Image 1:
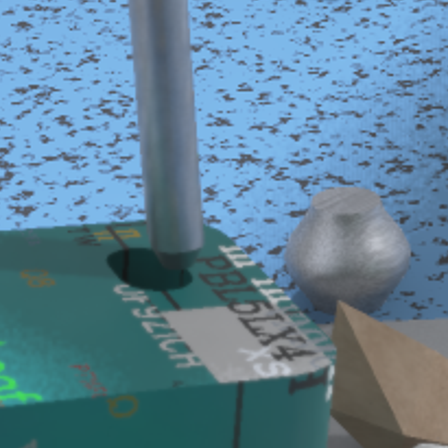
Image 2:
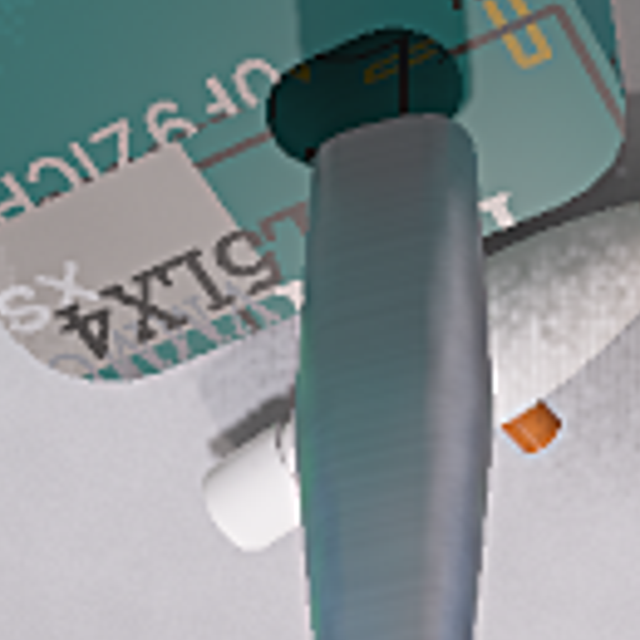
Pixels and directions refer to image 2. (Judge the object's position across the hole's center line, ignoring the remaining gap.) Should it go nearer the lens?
Yes

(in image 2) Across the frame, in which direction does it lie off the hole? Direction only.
right

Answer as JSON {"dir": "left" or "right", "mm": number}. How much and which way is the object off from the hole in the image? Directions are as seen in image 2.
{"dir": "right", "mm": 2.7}

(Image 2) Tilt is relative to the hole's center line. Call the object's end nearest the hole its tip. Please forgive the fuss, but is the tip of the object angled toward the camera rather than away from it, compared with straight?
No

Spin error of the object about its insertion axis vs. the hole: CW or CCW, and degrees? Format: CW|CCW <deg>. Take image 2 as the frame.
CW 13

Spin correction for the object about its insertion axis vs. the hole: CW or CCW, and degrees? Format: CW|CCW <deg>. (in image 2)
CCW 13
